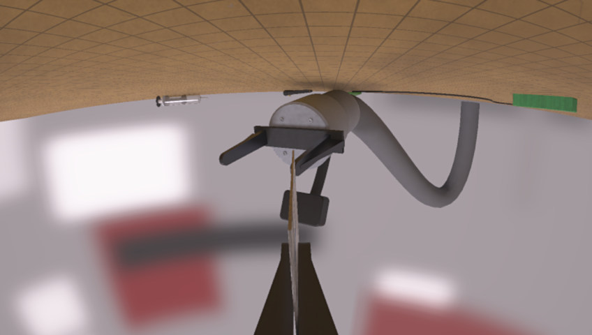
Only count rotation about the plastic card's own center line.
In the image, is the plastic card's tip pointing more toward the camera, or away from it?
Away

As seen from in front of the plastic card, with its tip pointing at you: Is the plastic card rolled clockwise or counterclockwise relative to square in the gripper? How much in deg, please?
Clockwise, 3 degrees

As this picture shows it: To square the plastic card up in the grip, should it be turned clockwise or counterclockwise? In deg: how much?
Clockwise, 3 degrees
